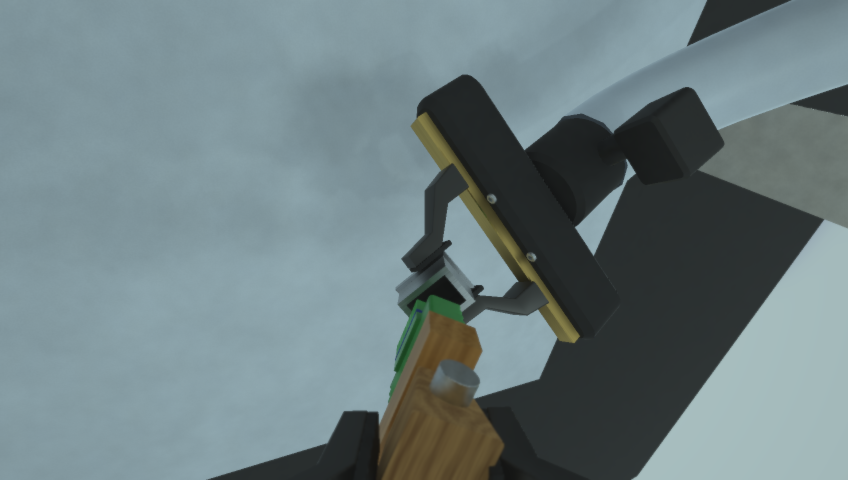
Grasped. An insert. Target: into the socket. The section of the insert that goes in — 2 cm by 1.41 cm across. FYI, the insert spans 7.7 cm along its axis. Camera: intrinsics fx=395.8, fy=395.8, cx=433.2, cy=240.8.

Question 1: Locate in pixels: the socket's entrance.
(436, 302)

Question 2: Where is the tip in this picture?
(424, 328)

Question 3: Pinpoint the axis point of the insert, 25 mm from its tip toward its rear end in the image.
(424, 361)

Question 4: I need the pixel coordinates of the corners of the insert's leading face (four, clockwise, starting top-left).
(417, 299), (450, 312), (431, 356), (398, 343)

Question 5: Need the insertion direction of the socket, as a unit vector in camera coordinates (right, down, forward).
[-0.03, -0.20, 0.98]

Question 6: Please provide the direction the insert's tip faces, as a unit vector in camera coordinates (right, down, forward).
[-0.03, -0.20, 0.98]

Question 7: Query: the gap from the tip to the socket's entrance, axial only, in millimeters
14.1

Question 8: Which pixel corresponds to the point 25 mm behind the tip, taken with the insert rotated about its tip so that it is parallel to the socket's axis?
(424, 361)

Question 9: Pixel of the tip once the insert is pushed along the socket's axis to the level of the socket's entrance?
(424, 314)

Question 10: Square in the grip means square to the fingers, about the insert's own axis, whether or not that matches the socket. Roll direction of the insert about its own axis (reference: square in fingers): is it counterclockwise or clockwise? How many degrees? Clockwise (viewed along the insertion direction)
23.2° clockwise

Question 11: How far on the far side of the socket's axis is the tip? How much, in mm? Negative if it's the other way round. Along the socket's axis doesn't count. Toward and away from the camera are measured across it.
+4.6

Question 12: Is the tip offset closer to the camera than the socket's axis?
No

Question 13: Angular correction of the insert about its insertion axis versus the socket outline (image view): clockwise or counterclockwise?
clockwise

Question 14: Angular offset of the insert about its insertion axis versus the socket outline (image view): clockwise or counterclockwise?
counterclockwise
